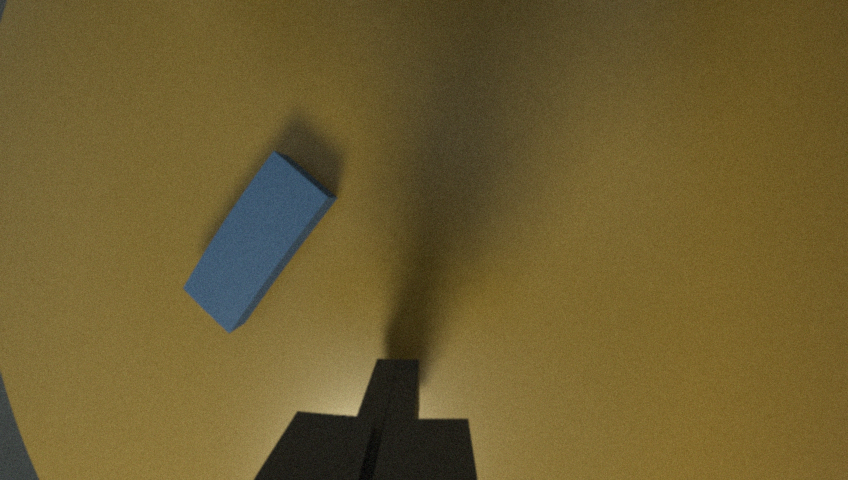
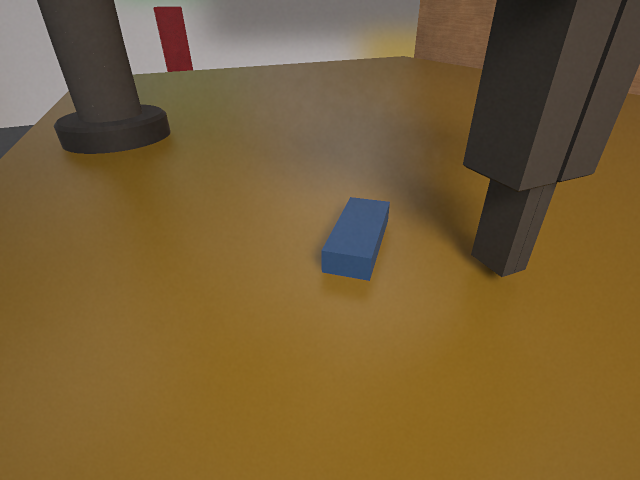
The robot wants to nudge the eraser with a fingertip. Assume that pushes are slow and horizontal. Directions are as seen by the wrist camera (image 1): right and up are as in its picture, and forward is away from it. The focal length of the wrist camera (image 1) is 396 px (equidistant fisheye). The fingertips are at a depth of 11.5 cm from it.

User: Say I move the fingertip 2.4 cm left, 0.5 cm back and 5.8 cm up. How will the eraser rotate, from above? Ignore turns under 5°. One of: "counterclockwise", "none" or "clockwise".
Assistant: counterclockwise

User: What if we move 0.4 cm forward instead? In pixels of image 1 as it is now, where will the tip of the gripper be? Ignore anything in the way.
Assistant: [399, 380]
